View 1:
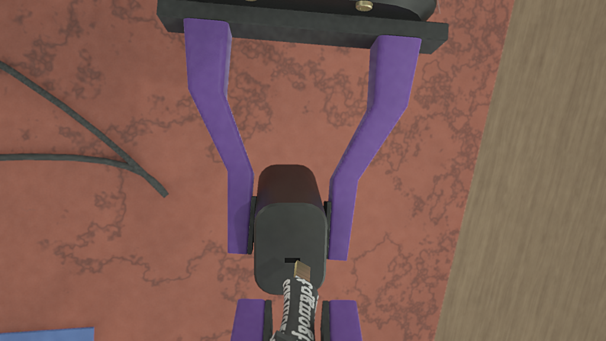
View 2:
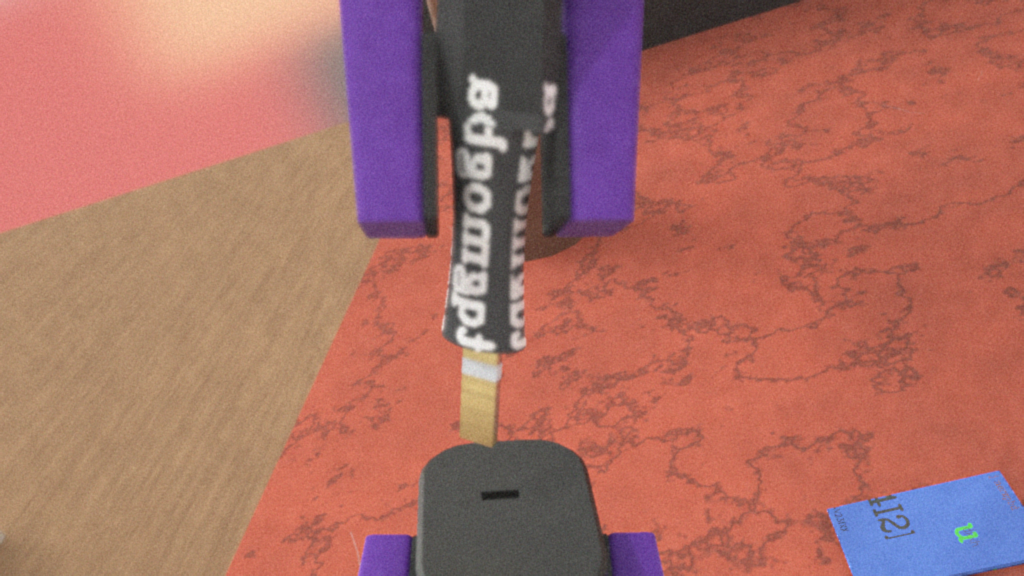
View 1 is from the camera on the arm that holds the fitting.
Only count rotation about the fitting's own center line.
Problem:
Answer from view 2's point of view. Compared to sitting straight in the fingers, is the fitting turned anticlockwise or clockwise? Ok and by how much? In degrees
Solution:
31 degrees clockwise

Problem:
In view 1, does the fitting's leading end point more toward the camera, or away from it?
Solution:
away

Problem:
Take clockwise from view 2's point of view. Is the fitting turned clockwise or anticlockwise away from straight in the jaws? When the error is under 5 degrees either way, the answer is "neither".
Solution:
clockwise
